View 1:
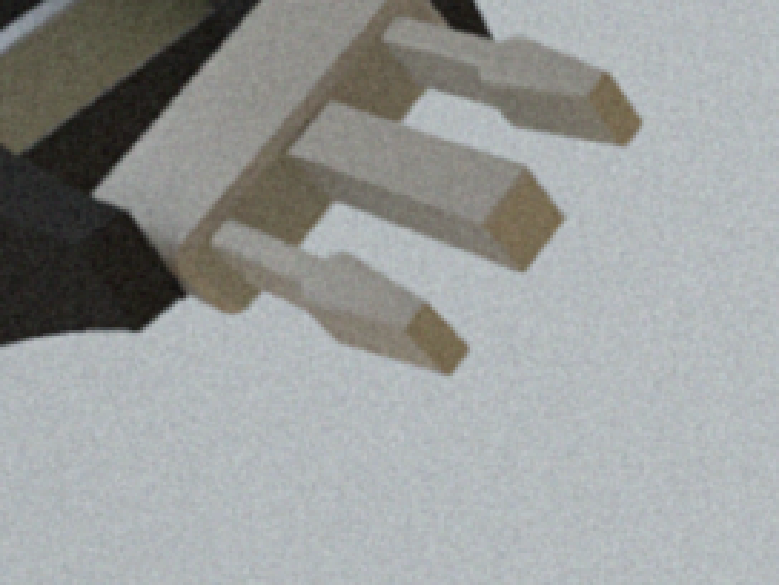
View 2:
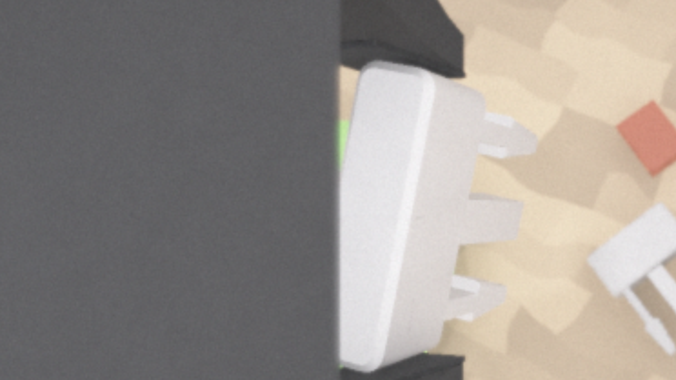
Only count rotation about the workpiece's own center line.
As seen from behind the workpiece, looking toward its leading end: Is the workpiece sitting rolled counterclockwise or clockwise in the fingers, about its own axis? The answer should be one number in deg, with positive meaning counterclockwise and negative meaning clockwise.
-12

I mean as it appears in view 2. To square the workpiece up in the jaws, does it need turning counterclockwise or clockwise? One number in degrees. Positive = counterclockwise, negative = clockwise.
12

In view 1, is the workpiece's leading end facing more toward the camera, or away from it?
toward

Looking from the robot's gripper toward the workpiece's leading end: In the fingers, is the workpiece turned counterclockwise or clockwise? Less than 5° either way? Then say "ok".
clockwise

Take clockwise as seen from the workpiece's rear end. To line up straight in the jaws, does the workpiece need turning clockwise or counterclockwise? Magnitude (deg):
counterclockwise, 12°
